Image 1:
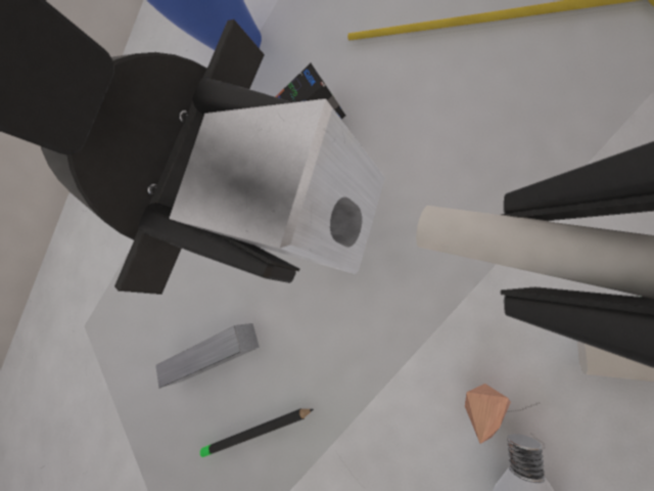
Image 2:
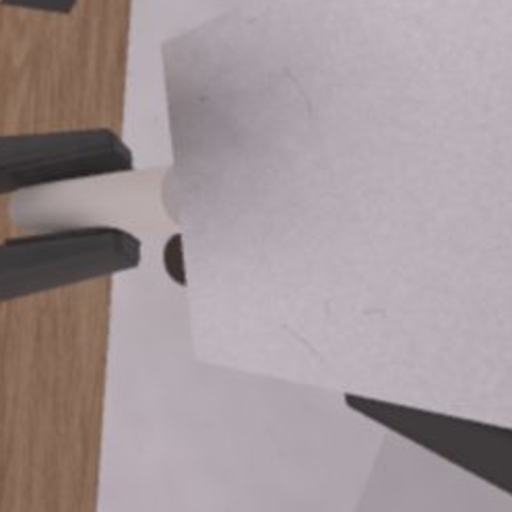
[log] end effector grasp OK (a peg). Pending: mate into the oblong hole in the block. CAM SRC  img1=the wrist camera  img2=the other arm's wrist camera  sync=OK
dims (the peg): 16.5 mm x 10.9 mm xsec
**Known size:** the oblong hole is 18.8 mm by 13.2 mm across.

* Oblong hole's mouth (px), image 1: [347, 223]
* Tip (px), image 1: [427, 227]
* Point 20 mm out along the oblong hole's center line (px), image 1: [414, 234]
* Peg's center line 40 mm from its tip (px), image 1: [641, 265]
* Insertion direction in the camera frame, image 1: [-0.82, -0.20, 0.54]
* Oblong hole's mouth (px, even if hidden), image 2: [292, 157]
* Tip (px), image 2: [196, 198]
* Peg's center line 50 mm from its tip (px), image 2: [37, 210]
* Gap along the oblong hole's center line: 21 mm
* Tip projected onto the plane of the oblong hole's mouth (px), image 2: [318, 183]
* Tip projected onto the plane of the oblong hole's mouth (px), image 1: [357, 216]
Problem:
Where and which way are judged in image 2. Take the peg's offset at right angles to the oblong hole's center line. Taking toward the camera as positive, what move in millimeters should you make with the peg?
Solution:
4 mm
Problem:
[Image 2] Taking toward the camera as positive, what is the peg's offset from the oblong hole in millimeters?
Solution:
-4 mm
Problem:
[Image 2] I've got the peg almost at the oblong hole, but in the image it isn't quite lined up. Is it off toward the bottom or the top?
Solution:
bottom
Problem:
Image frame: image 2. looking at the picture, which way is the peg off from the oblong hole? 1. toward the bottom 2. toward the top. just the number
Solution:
1
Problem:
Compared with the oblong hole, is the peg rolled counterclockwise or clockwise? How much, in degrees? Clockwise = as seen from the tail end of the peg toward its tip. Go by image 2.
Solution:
Counterclockwise, 13°
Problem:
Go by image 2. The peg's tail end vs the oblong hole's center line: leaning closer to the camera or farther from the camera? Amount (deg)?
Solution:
Closer, 1°
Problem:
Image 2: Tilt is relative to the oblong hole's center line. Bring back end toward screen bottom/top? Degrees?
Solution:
Toward screen bottom, 2°
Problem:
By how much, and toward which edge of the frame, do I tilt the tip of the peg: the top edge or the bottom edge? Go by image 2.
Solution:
2° toward the top edge
